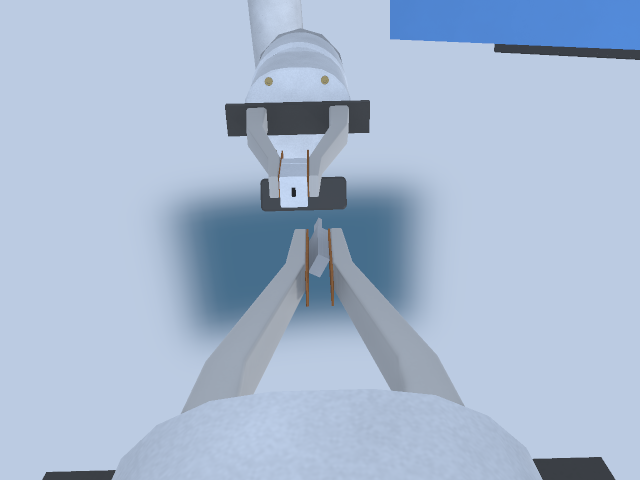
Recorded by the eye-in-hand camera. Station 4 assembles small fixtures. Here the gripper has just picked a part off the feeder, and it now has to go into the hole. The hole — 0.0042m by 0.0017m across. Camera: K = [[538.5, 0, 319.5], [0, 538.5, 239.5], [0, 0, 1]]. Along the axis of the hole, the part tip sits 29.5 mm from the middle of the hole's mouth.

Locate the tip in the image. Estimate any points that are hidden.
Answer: (317, 221)
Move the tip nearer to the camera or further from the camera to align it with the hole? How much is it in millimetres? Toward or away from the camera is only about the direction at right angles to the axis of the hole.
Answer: Further, 0.3 mm
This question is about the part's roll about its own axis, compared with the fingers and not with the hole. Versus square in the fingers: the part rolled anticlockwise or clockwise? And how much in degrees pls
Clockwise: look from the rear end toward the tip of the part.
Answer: Can't tell exactly from this view: probably between 35.0° clockwise and 6.0° clockwise. A closer look or another angle would help.
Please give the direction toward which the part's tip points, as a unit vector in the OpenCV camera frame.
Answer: [-0.01, -0.41, 0.91]
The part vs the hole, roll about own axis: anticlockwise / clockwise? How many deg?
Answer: Can't tell exactly from this view: probably between 45.0° clockwise and 17.0° clockwise. I'd look again from closer, or from another side.
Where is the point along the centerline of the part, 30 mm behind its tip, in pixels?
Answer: (318, 255)
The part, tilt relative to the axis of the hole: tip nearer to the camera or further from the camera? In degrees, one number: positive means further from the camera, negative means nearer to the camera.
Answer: 4.1
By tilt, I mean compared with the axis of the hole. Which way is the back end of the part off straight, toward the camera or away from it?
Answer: Toward the camera, by 4.1°.
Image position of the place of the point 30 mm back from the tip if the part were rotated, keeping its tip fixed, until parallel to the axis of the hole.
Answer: (319, 261)
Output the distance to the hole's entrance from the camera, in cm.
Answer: 23.5 cm
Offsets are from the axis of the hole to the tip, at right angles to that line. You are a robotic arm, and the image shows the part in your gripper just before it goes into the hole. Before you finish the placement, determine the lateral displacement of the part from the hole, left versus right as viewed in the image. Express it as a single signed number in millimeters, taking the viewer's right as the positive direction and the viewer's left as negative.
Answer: +10.1 mm
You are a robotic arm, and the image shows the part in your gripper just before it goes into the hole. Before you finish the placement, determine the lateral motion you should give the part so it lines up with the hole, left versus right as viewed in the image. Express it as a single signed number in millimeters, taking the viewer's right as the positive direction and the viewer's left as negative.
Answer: -10.1 mm
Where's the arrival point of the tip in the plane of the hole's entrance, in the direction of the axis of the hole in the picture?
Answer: (316, 191)
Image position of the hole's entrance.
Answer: (293, 192)
